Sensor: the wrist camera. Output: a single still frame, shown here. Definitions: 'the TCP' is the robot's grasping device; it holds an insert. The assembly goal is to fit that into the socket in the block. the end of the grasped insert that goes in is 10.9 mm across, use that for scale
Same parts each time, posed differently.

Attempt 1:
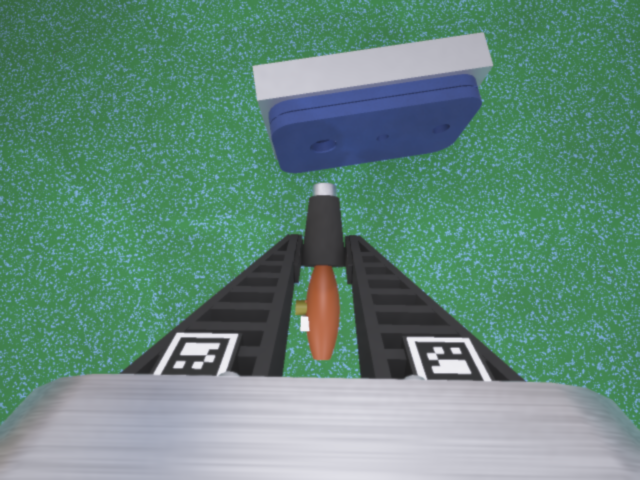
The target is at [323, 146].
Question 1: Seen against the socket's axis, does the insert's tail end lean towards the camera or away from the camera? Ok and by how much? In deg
Away, 3 degrees
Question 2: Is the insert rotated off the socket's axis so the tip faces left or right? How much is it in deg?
Right, 10 degrees
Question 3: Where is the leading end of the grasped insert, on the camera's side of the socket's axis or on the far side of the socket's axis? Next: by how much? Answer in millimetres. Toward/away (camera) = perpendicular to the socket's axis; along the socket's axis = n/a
Camera's side, 7.3 mm
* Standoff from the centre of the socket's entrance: 22.8 mm

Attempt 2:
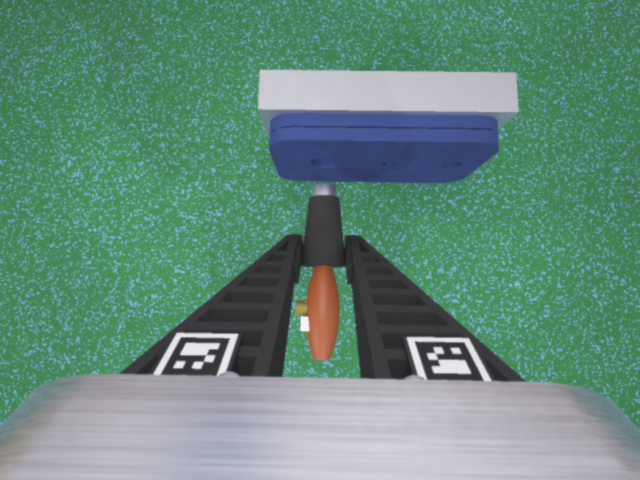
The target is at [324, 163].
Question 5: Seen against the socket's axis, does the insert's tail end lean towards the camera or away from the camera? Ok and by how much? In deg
0 degrees
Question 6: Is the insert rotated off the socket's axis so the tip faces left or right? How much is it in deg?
0 degrees
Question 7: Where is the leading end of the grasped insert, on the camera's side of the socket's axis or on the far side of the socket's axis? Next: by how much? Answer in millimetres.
0.0 mm
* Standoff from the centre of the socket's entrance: 10.9 mm

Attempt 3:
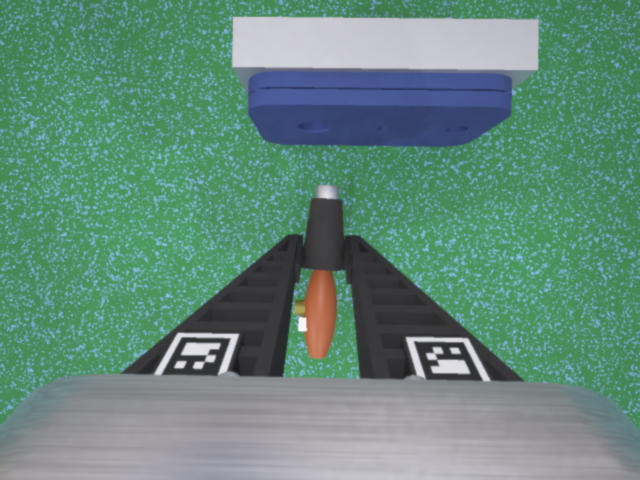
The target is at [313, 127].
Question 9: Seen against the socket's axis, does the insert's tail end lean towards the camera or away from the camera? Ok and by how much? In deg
Away, 1 degree
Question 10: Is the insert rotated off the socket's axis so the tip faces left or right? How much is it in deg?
Right, 2 degrees
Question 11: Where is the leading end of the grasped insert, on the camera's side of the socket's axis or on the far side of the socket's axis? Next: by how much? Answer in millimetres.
Far side, 12.7 mm
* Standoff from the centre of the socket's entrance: 22.1 mm

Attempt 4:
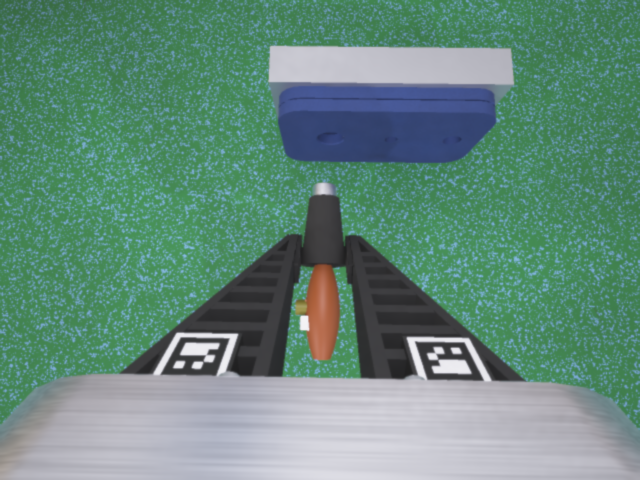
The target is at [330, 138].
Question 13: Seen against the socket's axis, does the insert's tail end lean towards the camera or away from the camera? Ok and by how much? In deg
0 degrees
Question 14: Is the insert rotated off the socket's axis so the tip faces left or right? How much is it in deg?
0 degrees
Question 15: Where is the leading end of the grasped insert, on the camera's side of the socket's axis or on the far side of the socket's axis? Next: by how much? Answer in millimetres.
Camera's side, 4.1 mm
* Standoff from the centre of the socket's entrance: 25.4 mm

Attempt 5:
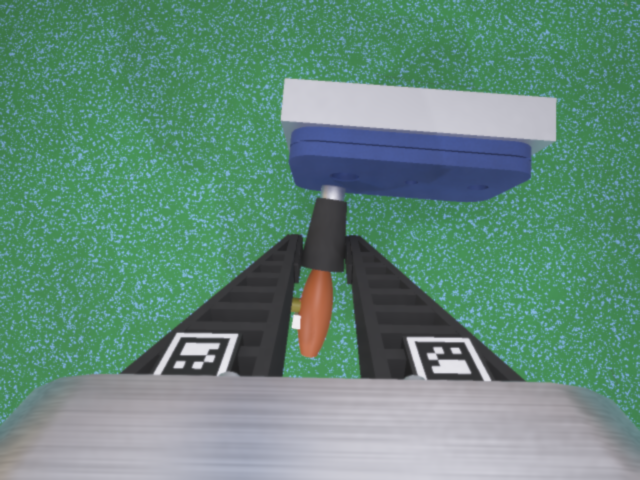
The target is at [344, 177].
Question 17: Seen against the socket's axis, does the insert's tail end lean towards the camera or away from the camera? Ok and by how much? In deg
Away, 8 degrees
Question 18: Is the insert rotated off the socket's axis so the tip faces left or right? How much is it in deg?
Right, 4 degrees
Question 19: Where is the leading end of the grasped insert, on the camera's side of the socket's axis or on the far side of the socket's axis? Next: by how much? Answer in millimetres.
Far side, 1.0 mm
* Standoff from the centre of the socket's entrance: 4.5 mm

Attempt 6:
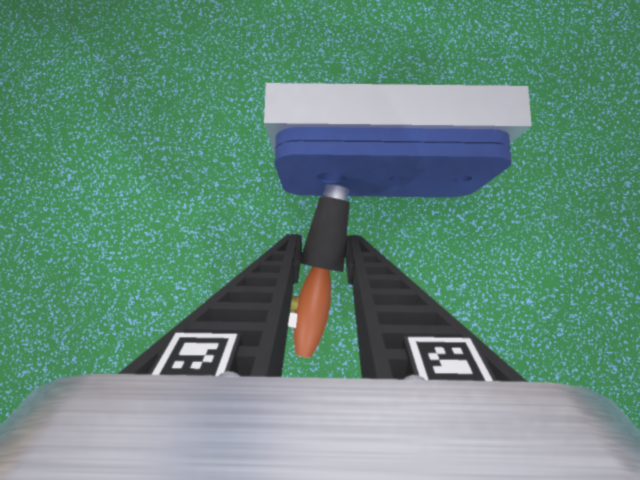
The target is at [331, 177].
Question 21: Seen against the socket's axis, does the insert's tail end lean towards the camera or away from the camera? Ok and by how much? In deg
Away, 8 degrees
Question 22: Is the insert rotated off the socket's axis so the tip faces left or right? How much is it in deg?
Right, 11 degrees
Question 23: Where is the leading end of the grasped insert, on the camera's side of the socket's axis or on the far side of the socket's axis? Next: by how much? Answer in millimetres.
Far side, 0.4 mm
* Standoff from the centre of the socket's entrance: 4.3 mm
